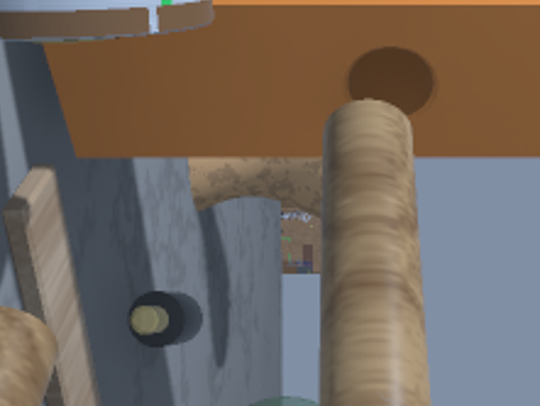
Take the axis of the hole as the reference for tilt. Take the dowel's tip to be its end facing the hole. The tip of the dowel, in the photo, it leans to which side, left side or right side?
left
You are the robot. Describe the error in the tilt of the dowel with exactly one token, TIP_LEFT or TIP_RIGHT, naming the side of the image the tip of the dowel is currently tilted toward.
TIP_LEFT
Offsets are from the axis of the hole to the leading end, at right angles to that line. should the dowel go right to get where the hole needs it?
yes
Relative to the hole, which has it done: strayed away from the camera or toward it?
toward
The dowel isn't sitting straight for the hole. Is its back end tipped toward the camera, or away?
Away
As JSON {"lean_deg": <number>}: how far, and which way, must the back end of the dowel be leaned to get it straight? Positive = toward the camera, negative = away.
{"lean_deg": 1.9}
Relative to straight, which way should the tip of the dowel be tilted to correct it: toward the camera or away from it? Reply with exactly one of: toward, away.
away
